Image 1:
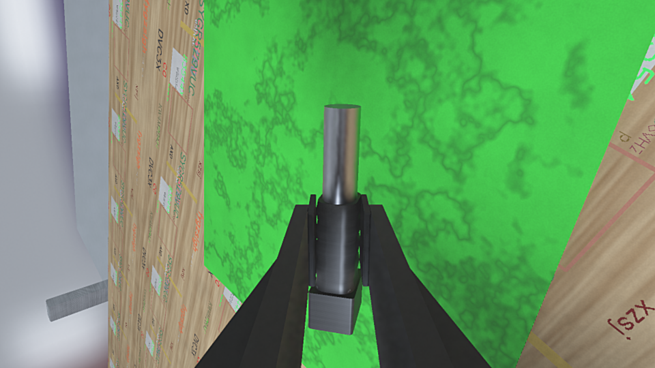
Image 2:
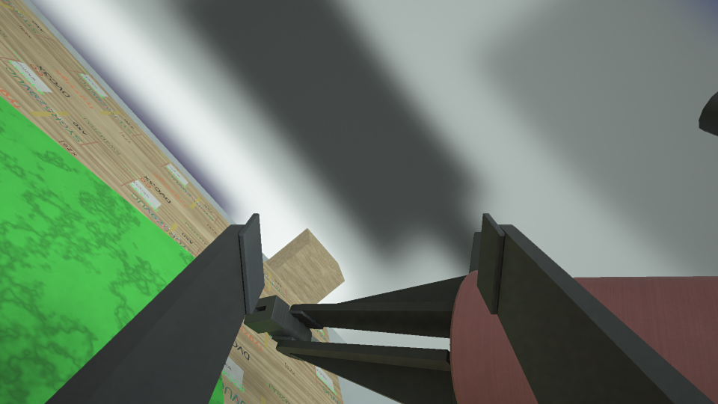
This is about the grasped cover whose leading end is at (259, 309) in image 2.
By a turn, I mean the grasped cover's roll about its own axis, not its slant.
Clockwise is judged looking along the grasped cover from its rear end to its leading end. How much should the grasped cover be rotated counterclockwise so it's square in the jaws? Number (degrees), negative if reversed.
+12.6
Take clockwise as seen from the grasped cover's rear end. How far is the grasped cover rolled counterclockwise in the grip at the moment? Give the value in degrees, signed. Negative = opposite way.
-12.6
